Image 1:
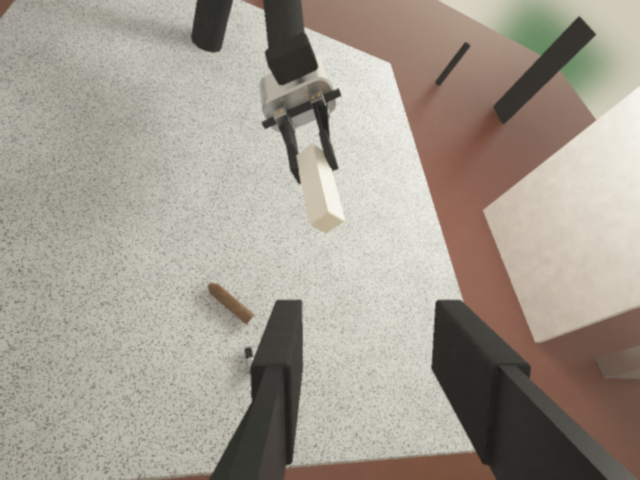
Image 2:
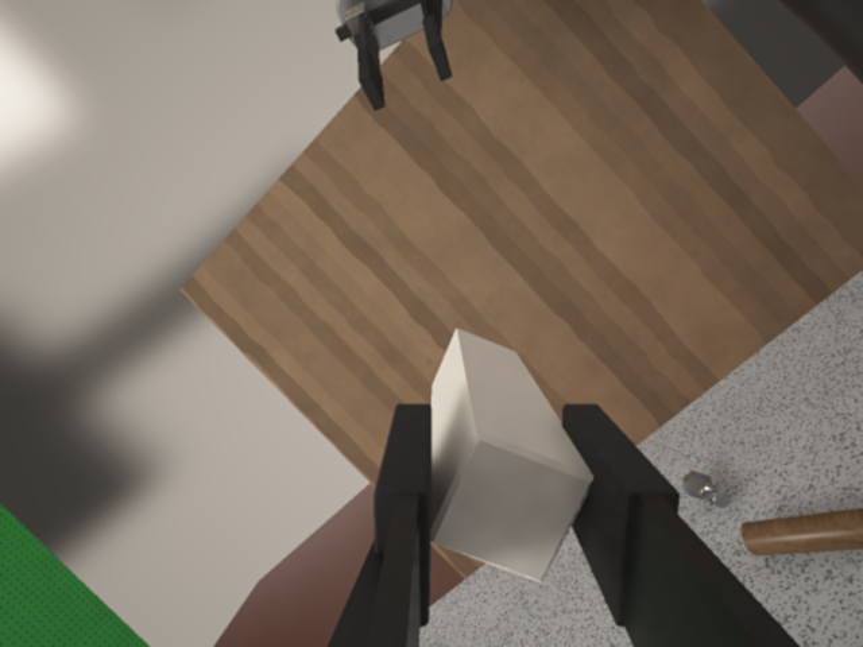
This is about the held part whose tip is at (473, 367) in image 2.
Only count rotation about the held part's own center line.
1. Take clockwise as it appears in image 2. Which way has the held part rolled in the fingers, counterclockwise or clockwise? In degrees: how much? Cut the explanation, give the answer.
22° clockwise

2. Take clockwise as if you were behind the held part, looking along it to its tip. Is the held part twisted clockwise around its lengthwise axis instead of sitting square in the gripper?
Yes

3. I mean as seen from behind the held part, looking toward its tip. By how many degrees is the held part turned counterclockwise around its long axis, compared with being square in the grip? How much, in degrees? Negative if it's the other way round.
-22
